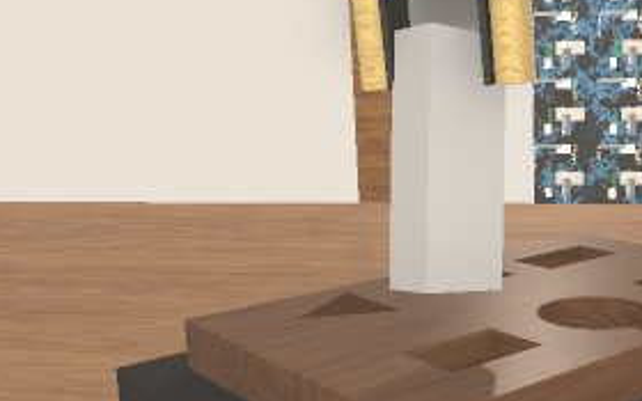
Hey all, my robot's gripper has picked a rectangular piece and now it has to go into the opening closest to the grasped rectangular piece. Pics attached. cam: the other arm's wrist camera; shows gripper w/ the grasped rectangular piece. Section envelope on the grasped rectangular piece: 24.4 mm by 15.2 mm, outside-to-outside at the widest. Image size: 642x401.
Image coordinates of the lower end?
[446, 289]
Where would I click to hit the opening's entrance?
[472, 348]
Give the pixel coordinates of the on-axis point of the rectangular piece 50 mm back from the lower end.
[449, 91]
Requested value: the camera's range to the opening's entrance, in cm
22.4 cm
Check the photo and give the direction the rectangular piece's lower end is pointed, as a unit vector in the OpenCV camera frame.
[-0.02, 1.00, 0.04]
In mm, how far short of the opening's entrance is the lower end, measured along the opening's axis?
13.4 mm
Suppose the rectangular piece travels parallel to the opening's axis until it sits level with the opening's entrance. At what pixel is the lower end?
[447, 339]
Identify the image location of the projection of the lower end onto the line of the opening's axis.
[471, 296]
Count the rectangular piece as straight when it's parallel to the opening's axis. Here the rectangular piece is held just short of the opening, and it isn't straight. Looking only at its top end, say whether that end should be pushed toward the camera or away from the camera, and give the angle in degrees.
Toward the camera, 10°
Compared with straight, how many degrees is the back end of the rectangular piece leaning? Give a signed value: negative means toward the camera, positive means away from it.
+10°
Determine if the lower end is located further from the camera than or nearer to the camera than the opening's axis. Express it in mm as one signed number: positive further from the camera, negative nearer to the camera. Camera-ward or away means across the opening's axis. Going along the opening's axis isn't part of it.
8.0
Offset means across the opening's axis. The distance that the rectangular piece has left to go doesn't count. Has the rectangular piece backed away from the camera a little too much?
Yes
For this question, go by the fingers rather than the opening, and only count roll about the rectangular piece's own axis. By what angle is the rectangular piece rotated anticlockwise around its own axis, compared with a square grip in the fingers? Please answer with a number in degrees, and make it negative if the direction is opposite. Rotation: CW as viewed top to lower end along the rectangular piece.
-29
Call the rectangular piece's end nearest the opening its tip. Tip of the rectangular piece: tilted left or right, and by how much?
Left by 2°
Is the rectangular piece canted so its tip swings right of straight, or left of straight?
Left
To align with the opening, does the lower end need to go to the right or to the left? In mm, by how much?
right, 6.2 mm
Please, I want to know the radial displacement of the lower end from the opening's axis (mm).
10.1 mm
